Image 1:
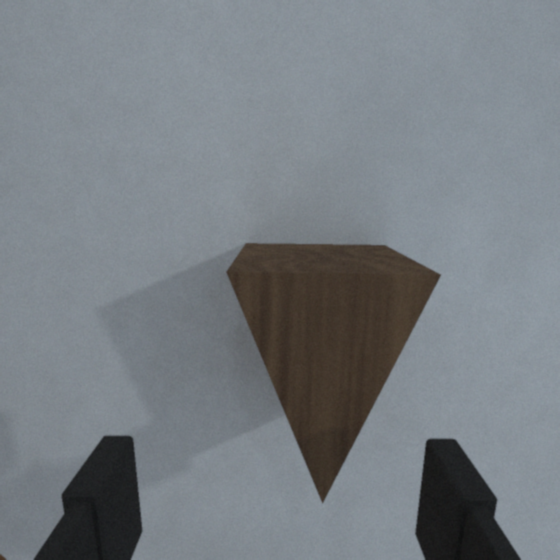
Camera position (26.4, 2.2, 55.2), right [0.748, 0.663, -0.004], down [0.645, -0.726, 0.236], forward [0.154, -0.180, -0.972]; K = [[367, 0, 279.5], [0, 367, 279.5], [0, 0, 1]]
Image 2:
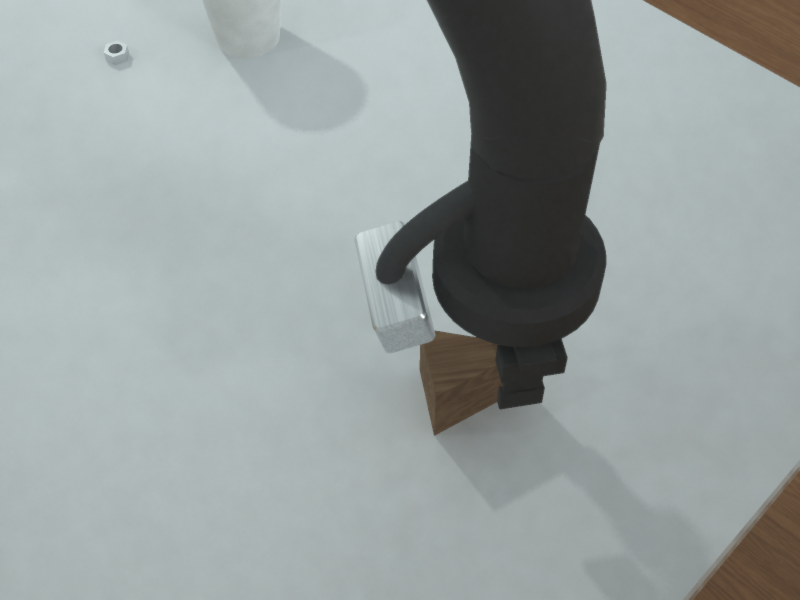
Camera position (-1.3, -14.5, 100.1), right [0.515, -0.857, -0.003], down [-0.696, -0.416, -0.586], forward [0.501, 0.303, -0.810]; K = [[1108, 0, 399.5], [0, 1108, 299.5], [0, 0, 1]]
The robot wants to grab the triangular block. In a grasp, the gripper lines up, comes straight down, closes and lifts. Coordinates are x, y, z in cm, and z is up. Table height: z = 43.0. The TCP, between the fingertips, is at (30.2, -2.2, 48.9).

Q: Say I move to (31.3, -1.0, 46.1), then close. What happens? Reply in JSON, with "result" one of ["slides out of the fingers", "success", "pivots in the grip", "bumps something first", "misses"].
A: {"result": "success"}

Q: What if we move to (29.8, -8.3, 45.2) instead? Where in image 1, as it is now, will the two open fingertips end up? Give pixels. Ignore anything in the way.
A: (61, 503) and (232, 505)
